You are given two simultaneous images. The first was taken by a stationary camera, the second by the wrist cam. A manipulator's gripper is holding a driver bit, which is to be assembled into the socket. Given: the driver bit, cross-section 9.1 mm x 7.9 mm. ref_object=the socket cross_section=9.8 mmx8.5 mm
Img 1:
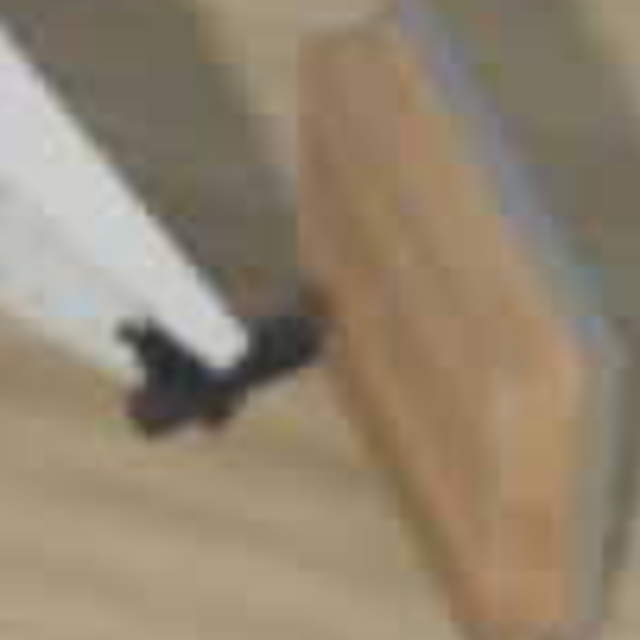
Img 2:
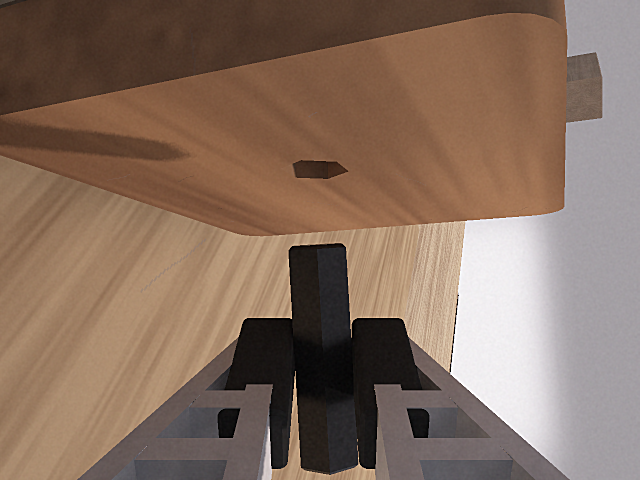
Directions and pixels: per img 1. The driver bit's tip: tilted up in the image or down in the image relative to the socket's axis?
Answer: Up
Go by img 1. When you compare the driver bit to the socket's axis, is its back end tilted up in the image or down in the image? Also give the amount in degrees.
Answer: 9 degrees down
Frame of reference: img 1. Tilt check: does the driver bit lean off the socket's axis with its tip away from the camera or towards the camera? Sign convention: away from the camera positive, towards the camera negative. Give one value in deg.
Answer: +6
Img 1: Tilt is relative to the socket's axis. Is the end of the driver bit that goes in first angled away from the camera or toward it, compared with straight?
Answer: away
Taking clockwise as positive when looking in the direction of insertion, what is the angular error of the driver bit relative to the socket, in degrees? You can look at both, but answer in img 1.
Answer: 22°
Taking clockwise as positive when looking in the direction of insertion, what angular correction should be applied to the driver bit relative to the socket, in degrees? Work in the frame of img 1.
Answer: -22°
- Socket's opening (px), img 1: [375, 314]
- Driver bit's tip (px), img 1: [309, 333]
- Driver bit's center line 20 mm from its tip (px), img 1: [196, 388]
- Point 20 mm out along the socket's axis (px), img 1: [252, 350]
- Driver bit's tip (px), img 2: [317, 244]
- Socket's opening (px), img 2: [315, 170]
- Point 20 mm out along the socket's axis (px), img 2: [314, 310]
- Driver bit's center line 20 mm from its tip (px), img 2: [325, 387]
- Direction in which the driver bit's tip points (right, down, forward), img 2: [-0.06, -1.00, 0.00]
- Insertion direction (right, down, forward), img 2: [0.00, -0.98, 0.18]
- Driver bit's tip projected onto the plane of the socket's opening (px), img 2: [317, 170]
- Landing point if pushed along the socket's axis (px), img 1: [375, 314]
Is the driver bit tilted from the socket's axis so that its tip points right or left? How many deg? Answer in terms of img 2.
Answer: 3 degrees left
